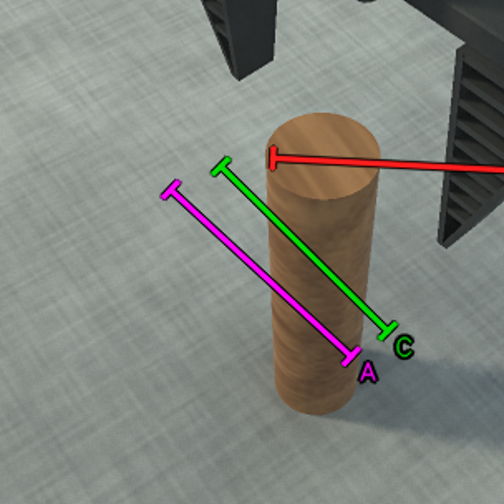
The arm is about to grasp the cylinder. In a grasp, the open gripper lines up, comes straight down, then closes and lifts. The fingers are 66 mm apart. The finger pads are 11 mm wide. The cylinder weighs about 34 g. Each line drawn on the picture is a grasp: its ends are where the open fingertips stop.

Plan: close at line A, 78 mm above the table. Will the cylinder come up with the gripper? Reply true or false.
false
